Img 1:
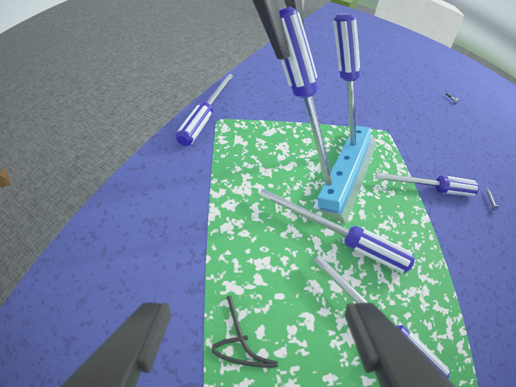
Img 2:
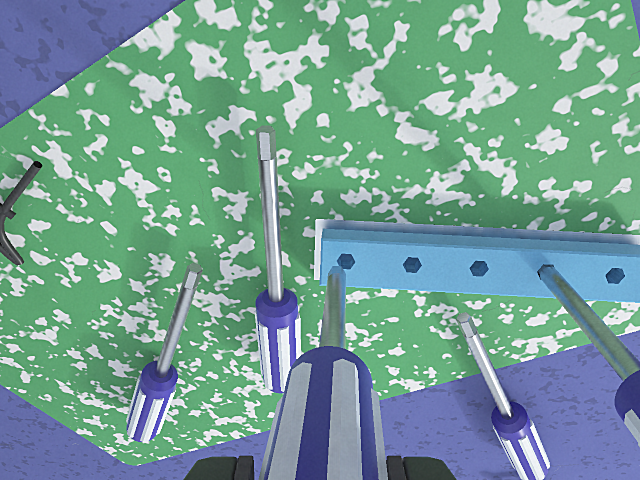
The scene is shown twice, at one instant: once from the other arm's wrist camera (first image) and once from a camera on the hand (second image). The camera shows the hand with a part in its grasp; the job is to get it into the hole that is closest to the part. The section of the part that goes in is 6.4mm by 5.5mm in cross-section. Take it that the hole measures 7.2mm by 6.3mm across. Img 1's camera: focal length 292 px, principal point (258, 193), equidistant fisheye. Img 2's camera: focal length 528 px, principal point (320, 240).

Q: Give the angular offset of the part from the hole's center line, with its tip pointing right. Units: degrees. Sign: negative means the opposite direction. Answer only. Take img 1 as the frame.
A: 7
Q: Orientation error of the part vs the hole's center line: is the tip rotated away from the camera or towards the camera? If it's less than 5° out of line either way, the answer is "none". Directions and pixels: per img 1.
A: none
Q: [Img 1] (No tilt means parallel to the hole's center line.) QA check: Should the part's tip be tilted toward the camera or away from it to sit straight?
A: The tip should be tilted 3° away from the camera.
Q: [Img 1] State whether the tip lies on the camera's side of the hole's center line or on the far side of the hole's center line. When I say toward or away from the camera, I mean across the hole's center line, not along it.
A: camera's side
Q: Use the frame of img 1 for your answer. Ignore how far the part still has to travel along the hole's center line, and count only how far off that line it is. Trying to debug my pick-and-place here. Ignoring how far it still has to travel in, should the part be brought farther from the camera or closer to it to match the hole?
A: Farther
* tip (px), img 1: (329, 183)
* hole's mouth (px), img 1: (330, 191)
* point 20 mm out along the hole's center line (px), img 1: (329, 173)
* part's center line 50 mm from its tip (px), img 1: (316, 130)
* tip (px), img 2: (337, 273)
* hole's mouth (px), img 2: (346, 261)
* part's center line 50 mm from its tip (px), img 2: (333, 327)
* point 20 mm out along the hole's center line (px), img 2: (345, 284)
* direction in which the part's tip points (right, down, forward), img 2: [0.05, -0.22, 0.97]
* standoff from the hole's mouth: 11 mm
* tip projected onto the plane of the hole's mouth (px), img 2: (337, 261)
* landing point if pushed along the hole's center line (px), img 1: (329, 193)
